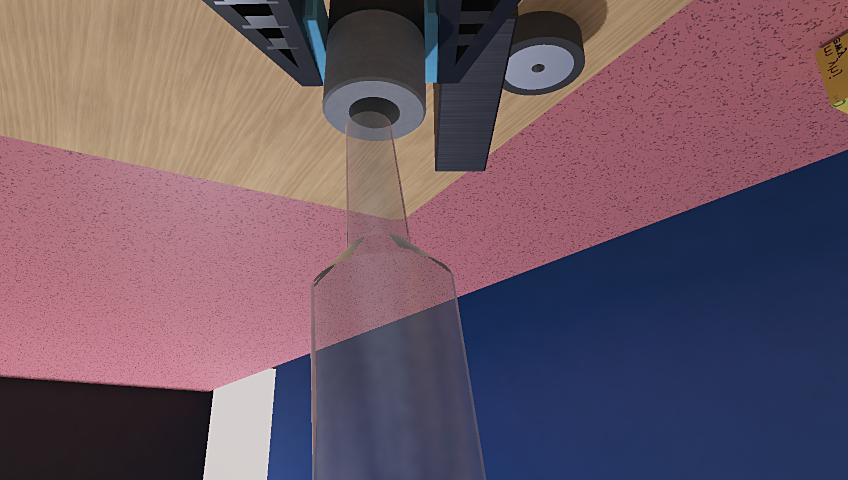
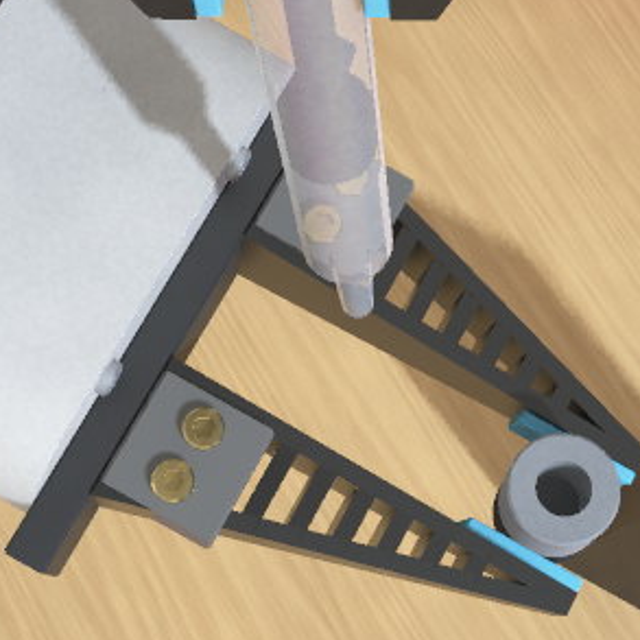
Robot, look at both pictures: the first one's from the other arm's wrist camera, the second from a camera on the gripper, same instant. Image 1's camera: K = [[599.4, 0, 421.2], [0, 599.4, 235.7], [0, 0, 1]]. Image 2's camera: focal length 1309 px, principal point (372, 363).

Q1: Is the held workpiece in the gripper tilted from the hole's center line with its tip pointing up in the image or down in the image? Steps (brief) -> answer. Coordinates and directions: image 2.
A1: Tip at (357, 303)
50 mm back along its center line: (313, 41)
If it were straight, that would be at (347, 117)
The difference has a component of 80.2 px up in the image
At about 10.9 px/mm, that's 80.2 / 10.9 = 7.4 mm
Its rear end leans asin(7.4 / 50) = 9° that way, so its tip points down in the image
So: Down

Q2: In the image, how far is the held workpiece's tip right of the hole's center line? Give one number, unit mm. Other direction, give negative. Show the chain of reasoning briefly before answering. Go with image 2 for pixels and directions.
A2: Tip at (357, 303), hole at (563, 488)
Gap along the axis ≈ 25.9 mm
Pushed straight in, it lands at (360, 360)
Its miss has a component of 200.9 px left
Scale that way ≈ 7.33 px/mm
Offset = 200.9 / 7.33 = 27.4 mm
So: -27.4

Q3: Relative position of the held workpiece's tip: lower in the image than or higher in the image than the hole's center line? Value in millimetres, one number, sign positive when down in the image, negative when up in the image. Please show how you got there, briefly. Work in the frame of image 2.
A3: Tip at (357, 303), hole at (563, 488)
Gap along the axis ≈ 25.9 mm
Pushed straight in, it lands at (360, 360)
Its miss has a component of 127.7 px up in the image
Scale that way ≈ 7.16 px/mm
Offset = 127.7 / 7.16 = 17.8 mm
So: -17.8

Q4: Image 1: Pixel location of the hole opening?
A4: (374, 113)

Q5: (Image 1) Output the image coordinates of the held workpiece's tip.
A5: (368, 127)

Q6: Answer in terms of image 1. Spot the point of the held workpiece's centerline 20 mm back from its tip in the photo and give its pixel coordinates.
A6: (389, 361)

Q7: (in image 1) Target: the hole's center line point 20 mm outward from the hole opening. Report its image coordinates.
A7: (371, 234)

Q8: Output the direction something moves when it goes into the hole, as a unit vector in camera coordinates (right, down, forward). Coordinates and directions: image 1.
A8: [-0.01, -0.90, 0.43]

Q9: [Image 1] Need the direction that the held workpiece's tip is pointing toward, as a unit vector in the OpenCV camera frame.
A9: [-0.11, -0.84, 0.53]

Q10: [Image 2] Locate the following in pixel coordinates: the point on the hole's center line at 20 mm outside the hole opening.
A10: (586, 460)

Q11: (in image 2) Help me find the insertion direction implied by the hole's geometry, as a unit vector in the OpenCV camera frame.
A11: [0.01, 0.26, 0.96]
